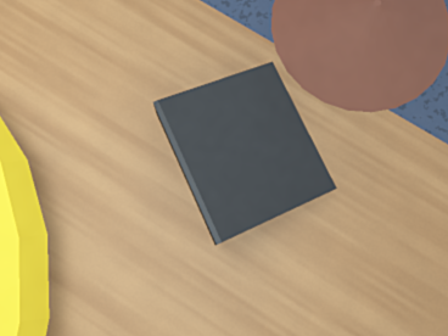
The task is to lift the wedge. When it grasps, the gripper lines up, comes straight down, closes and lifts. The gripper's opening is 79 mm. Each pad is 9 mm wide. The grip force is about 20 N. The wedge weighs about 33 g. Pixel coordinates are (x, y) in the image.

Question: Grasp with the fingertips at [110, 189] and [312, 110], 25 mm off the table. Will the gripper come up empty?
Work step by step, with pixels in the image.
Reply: Way in: clear.
Between the pads: nothing. They close 4 mm short of it.
Answer: Yes
